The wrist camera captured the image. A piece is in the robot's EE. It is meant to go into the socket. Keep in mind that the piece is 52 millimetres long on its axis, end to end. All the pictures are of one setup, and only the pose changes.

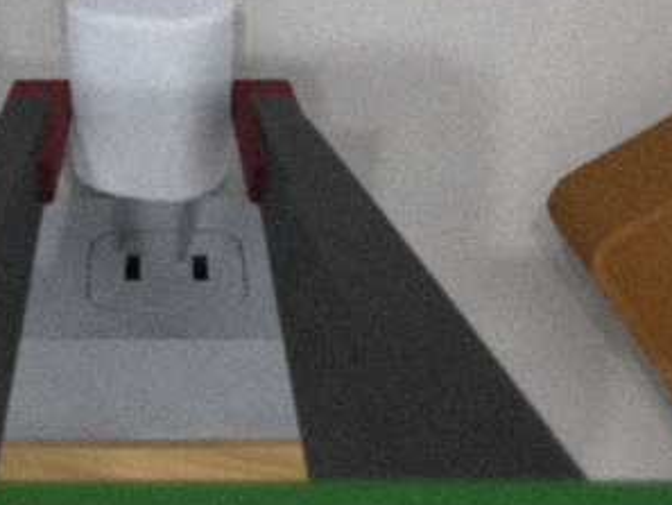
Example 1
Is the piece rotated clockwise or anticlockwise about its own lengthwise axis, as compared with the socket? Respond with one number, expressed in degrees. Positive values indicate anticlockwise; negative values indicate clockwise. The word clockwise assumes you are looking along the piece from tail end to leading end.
-16
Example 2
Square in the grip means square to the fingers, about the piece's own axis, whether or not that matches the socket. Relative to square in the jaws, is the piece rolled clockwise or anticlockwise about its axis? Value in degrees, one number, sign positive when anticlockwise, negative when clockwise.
-16
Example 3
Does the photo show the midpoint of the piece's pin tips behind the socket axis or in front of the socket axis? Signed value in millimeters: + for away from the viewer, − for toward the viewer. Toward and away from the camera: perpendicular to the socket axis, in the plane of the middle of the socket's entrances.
5.2
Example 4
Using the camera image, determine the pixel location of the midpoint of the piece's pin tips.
(152, 248)

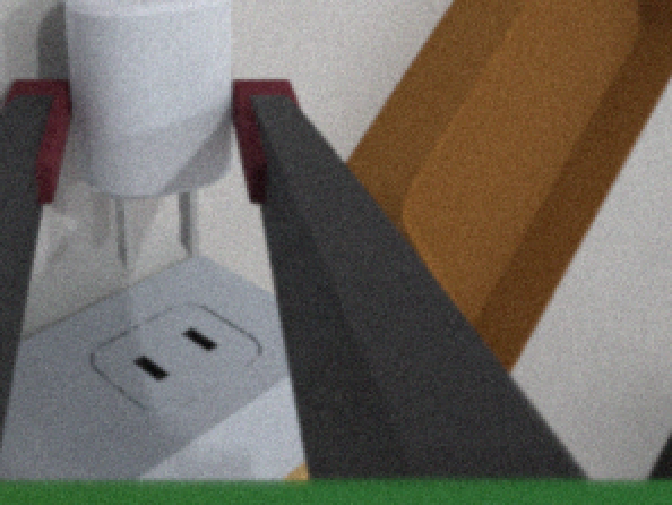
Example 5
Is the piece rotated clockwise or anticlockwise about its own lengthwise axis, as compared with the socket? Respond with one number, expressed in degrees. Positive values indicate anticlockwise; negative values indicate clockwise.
-22
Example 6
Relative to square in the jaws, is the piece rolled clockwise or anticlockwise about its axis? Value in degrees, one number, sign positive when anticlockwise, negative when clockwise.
18
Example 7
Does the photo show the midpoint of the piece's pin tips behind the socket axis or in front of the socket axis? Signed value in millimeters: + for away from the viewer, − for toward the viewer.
3.7
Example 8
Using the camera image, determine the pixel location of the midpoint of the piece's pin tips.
(158, 258)

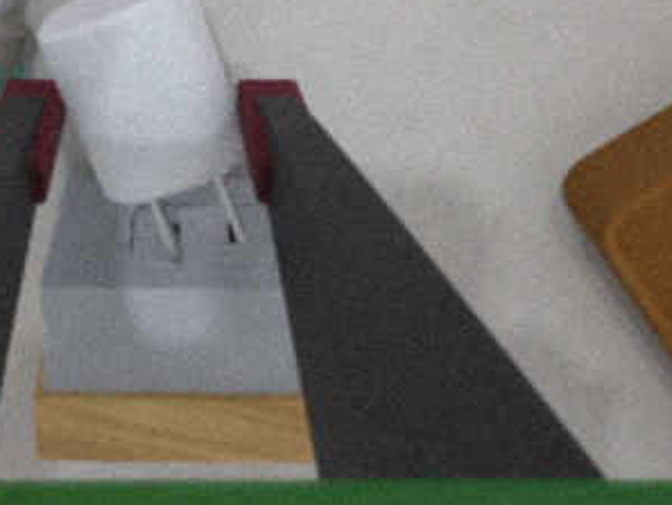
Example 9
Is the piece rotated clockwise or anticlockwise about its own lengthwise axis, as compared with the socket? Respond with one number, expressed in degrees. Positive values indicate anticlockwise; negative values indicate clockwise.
1
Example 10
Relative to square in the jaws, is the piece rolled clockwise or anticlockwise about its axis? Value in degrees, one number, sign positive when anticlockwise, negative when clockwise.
0
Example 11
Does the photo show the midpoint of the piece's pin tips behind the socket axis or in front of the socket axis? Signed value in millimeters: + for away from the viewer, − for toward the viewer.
-9.2
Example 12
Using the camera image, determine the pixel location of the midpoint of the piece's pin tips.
(210, 246)

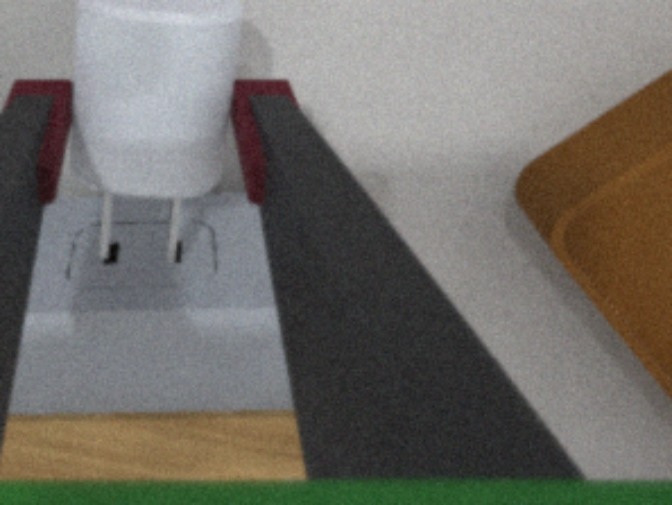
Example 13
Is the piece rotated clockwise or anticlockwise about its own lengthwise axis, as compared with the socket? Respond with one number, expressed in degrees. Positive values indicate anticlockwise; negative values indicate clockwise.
2
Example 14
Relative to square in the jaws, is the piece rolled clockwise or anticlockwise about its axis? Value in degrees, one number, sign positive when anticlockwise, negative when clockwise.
0
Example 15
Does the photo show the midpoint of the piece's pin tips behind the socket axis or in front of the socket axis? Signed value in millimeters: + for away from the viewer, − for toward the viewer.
-7.5
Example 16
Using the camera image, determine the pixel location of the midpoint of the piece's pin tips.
(137, 252)
